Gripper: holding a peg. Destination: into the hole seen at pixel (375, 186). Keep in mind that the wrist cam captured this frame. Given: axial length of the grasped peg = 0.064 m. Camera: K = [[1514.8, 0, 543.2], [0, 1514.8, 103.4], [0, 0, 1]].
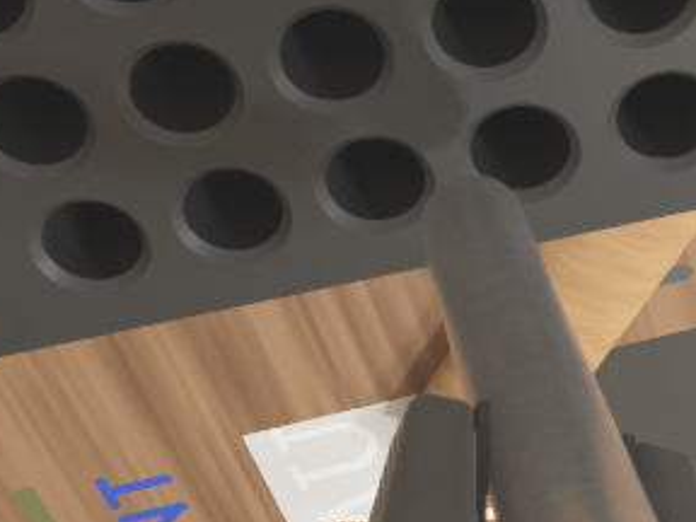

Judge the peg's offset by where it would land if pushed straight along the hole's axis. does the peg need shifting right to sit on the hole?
no

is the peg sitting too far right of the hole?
yes

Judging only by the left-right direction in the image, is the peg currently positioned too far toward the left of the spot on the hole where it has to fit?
No

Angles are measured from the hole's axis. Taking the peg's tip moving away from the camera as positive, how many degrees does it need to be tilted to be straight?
-14°

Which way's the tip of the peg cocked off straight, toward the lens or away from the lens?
Away

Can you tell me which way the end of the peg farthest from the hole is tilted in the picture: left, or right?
Right

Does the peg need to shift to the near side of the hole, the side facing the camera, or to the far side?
far

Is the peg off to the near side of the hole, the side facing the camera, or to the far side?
near

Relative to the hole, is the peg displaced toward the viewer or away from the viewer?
Toward the viewer
